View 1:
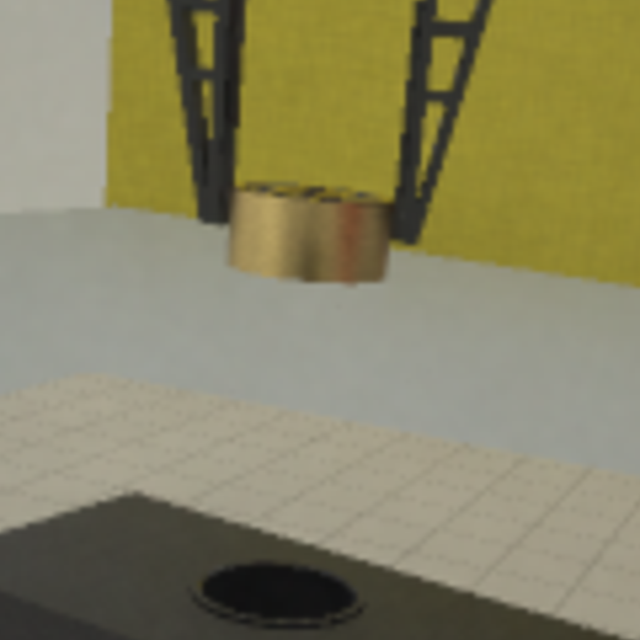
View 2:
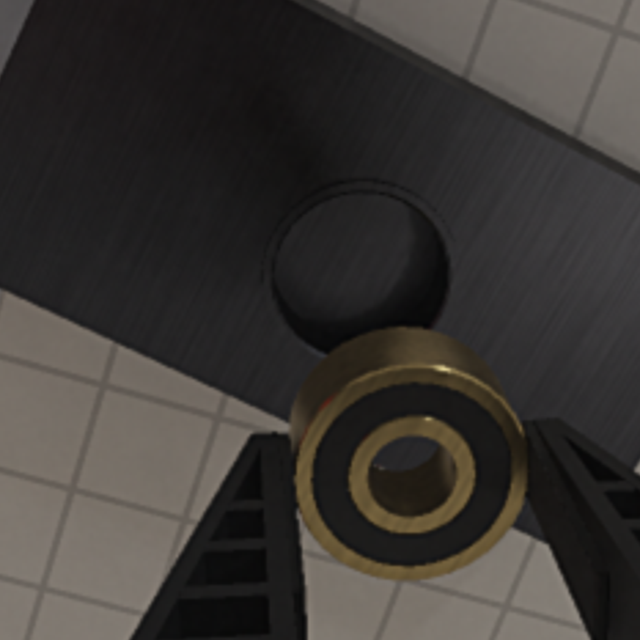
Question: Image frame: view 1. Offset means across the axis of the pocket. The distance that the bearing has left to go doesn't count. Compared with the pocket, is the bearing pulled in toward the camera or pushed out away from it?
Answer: Pushed out
